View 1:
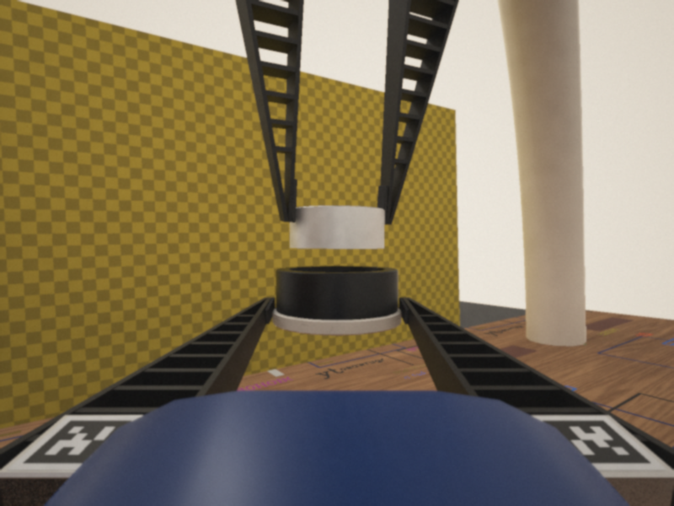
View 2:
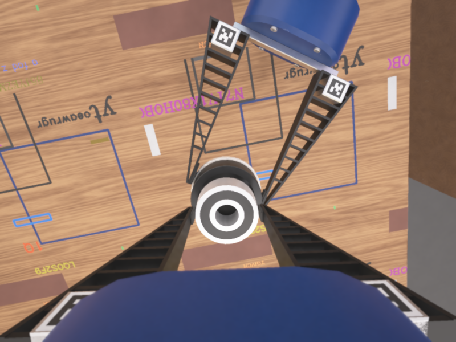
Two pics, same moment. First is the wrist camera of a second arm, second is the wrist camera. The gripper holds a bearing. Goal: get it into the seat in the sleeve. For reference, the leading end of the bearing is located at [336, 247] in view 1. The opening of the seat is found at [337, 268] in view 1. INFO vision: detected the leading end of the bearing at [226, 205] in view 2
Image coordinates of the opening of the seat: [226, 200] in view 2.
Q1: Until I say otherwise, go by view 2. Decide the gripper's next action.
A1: It's lined up and straight, so slide it straight in.
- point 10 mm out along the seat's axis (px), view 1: [337, 247]
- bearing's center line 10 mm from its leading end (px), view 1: [337, 226]
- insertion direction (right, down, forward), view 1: [0.00, 1.00, 0.02]
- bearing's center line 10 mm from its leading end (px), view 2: [226, 211]
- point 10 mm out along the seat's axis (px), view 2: [226, 205]
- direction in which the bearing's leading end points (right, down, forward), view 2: [-0.02, -0.28, 0.96]
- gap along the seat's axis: 9.6 mm
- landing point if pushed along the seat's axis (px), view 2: [226, 200]
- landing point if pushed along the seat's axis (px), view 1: [336, 268]
